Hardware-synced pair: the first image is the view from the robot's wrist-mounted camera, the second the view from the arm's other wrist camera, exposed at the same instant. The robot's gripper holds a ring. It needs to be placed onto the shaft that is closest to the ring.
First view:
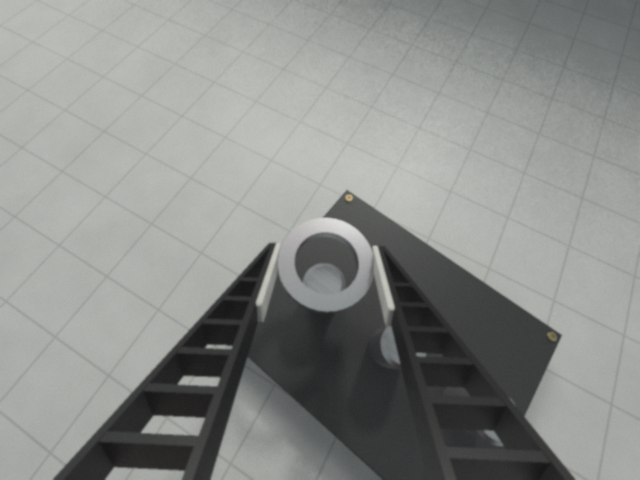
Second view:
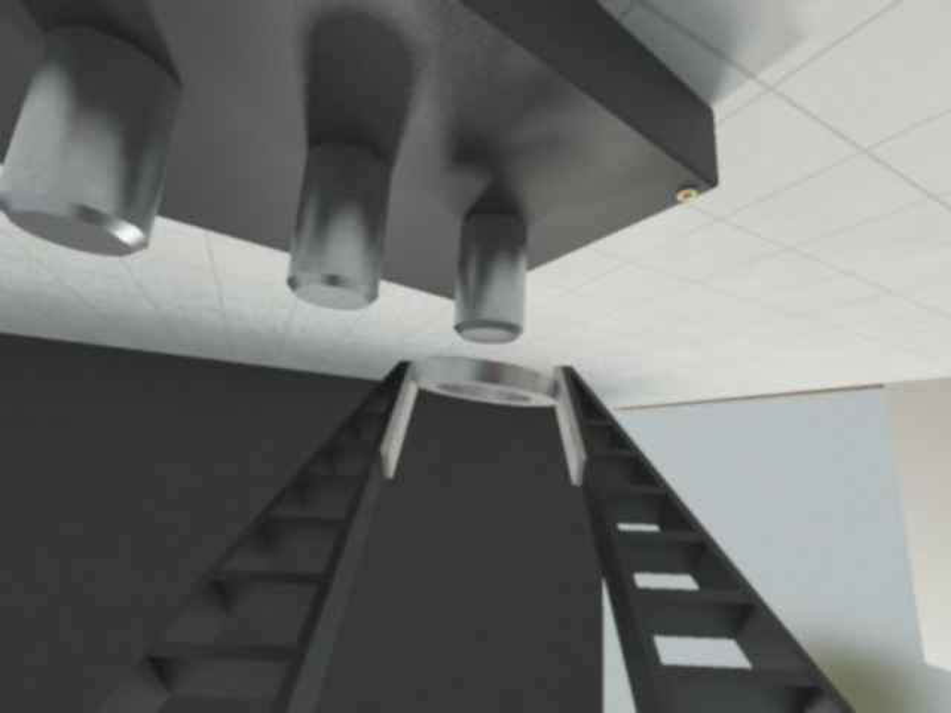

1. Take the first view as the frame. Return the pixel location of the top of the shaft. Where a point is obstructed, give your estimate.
(324, 282)
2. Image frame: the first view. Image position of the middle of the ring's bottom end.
(325, 265)
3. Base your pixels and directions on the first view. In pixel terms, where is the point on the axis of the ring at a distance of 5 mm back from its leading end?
(326, 262)
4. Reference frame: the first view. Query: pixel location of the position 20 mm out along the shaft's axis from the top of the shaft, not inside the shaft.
(325, 271)
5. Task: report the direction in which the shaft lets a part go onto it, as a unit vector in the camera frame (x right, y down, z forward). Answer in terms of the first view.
[-0.01, 0.36, 0.93]
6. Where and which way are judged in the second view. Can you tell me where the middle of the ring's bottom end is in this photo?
(486, 373)
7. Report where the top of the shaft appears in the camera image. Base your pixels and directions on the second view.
(488, 337)
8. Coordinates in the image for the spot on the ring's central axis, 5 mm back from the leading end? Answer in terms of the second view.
(483, 390)
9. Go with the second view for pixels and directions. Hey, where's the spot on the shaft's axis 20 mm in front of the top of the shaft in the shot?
(484, 406)
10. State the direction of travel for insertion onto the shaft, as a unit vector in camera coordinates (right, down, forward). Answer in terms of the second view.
[0.06, -0.97, 0.22]
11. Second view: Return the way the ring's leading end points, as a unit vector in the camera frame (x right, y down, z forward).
[0.14, -0.97, 0.20]
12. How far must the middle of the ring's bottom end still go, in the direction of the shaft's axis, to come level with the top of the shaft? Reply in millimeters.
9.6 mm
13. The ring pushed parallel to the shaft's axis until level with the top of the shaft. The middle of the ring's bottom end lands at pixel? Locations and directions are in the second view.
(487, 341)
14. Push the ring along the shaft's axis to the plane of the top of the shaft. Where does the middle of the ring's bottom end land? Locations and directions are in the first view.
(324, 271)
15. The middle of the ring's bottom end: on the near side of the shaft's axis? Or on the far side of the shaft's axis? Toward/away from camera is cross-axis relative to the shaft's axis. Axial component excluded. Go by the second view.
far side
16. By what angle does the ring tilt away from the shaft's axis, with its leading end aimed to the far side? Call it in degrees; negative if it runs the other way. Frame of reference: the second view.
-1
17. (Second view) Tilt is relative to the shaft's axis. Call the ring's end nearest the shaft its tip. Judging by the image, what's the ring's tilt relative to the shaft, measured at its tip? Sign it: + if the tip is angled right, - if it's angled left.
5°
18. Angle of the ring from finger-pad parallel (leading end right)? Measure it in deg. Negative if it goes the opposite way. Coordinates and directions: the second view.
+6
